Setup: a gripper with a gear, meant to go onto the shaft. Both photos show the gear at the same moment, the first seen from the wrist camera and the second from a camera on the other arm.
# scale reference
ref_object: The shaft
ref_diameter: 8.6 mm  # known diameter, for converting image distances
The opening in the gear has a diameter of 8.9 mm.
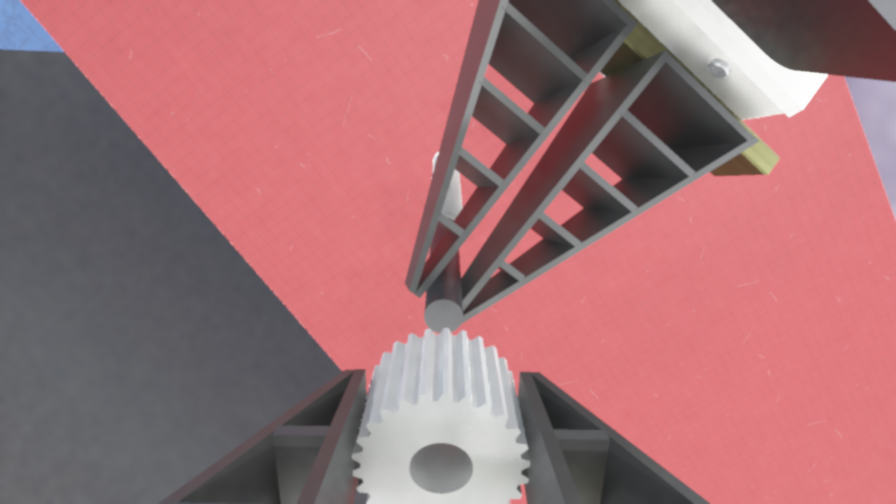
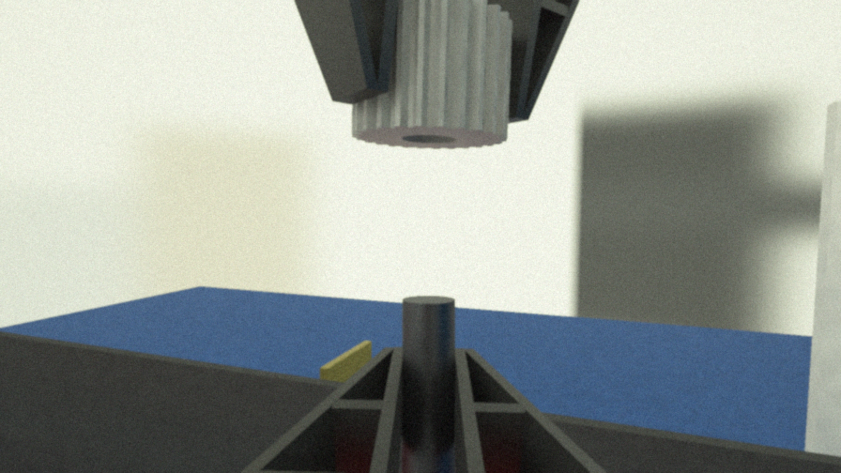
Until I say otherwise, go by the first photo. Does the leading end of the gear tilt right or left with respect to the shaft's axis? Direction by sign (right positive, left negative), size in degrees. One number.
0

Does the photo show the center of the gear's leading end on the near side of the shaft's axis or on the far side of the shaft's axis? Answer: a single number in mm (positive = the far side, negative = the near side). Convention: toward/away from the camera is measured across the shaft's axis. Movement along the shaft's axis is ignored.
0.0

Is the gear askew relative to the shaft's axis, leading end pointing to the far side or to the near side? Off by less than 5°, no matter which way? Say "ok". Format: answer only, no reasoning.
ok

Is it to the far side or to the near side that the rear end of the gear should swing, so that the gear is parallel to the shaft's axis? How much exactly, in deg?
far side, 3°
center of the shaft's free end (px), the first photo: [443, 317]
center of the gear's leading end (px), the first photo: [442, 391]
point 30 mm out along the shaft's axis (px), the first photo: [442, 408]
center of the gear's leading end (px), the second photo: [429, 139]
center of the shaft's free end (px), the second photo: [428, 299]
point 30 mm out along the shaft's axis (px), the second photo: [429, 113]
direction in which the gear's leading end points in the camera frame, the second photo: [-0.03, 1.00, 0.06]
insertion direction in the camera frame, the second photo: [0.00, 1.00, 0.02]
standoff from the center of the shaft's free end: 25.8 mm
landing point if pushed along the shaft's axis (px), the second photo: [428, 299]
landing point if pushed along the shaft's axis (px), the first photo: [443, 316]
